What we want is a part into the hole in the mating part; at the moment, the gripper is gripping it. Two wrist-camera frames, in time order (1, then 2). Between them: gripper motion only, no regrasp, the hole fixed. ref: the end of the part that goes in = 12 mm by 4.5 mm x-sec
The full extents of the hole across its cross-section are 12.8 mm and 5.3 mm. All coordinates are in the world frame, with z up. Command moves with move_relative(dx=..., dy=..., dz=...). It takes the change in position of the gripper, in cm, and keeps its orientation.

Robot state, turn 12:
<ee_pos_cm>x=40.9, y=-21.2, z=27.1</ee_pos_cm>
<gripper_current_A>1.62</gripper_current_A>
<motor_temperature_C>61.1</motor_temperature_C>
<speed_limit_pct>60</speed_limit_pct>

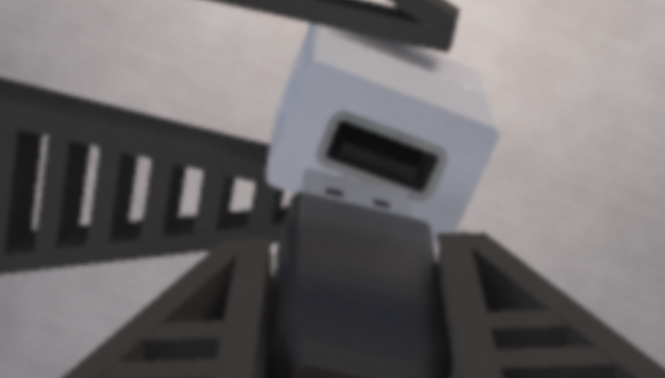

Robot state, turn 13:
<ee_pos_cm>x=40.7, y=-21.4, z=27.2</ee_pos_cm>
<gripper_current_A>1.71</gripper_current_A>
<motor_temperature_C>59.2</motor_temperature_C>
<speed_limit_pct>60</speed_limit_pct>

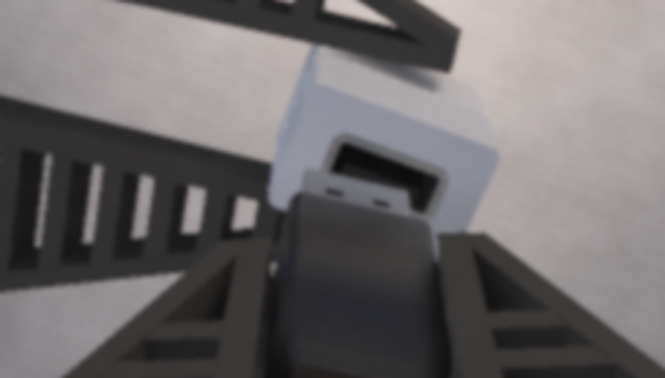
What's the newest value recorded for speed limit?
60%
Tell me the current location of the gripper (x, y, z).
x=40.7, y=-21.4, z=27.2
